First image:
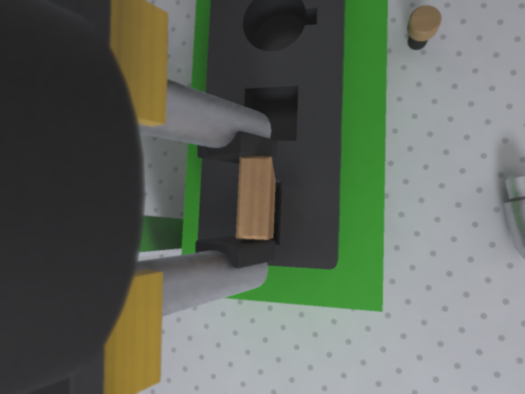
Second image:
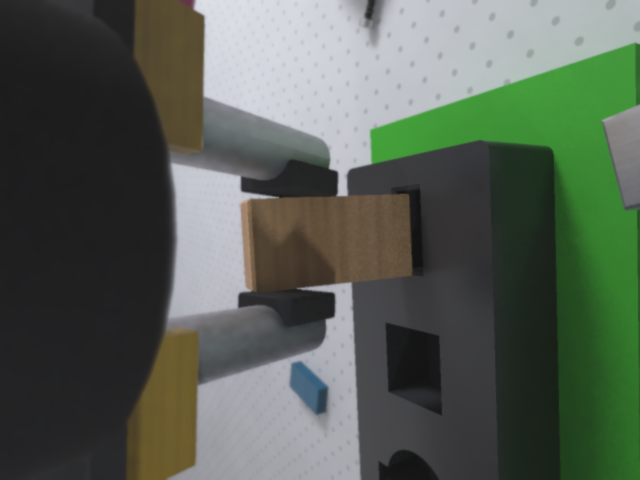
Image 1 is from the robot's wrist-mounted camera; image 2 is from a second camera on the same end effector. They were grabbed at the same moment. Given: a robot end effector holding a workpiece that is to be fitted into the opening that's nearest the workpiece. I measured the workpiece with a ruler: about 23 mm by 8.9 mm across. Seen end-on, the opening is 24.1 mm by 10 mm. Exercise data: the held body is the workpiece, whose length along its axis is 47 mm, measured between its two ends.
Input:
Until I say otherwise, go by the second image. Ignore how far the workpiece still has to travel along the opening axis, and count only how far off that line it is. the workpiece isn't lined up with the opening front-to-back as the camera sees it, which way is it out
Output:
forward, toward the camera
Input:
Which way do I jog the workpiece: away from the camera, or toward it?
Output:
away
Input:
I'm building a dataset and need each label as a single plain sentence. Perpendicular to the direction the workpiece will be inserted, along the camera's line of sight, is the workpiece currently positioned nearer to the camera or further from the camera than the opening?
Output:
It is positioned nearer to the camera.
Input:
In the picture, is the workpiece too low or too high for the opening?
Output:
It's too low in the picture.
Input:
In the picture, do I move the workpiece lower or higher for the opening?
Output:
Move it higher in the picture.
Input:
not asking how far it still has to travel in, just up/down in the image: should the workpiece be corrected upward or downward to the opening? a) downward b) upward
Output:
b
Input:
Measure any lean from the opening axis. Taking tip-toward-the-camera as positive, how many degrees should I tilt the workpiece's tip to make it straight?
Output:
-9 degrees
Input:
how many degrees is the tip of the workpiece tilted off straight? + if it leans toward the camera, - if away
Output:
+9°
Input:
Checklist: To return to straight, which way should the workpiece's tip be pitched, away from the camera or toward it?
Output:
The tip should be pitched 9° away from the camera.
